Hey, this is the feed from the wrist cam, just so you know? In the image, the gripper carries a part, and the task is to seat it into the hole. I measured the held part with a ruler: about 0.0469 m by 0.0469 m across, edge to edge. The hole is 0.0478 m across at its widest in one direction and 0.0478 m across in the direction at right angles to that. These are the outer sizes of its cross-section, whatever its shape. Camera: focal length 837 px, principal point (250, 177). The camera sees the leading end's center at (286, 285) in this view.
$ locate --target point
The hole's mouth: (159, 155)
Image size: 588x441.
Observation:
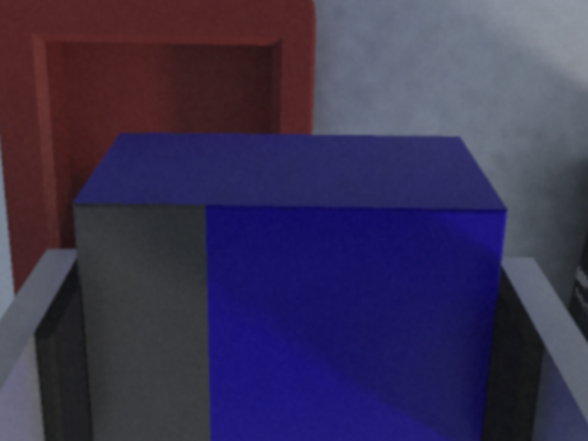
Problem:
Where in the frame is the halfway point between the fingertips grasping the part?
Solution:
(285, 331)
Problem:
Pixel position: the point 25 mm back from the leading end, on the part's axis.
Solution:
(285, 380)
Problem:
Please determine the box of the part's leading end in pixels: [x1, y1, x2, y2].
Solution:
[120, 131, 459, 423]
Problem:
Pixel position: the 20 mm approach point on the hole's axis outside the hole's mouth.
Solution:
(144, 187)
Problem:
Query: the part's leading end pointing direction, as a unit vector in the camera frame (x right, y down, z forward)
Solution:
[0.05, -0.33, 0.94]
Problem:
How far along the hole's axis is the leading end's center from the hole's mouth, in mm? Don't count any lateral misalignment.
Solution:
59.1 mm
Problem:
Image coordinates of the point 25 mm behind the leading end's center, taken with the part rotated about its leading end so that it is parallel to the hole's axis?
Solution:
(285, 380)
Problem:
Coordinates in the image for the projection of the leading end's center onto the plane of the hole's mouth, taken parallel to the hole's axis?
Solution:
(288, 159)
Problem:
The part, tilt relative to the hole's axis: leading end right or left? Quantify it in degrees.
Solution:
0 degrees
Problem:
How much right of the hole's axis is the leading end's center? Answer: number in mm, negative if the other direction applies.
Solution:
27.1
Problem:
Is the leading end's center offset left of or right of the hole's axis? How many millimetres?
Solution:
Right, 27.1 mm
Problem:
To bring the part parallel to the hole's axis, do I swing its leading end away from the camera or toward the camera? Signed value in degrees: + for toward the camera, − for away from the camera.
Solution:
0
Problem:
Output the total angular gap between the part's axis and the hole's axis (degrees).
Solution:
0 degrees
